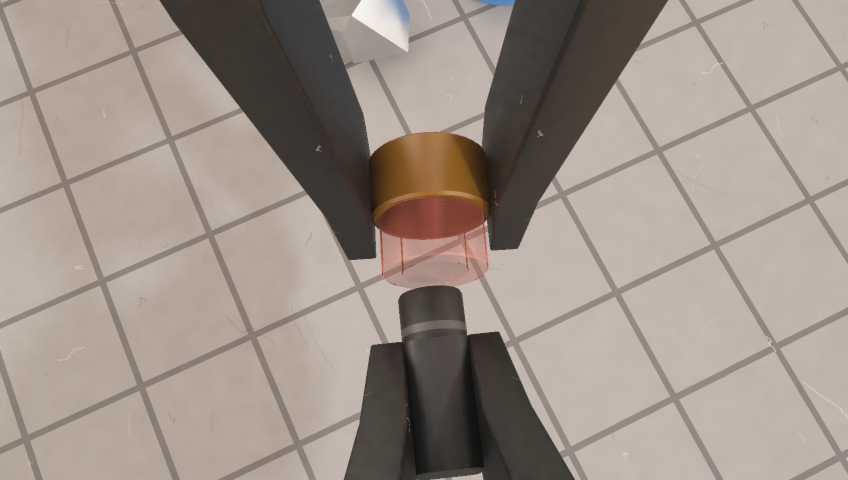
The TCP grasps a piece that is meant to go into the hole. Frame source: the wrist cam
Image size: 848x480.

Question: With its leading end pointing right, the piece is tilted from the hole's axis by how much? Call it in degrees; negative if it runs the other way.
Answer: -2.3
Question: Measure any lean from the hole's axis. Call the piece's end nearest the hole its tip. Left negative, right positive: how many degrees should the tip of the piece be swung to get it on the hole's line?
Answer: 2.3°
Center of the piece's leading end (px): (429, 295)
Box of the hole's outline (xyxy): [402, 261, 468, 283]
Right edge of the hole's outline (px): (468, 270)
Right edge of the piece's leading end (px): (460, 291)
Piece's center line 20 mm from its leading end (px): (441, 401)
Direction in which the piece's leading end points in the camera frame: [-0.10, -0.93, 0.35]
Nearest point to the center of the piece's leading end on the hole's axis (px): (436, 292)
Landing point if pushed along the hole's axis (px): (428, 275)
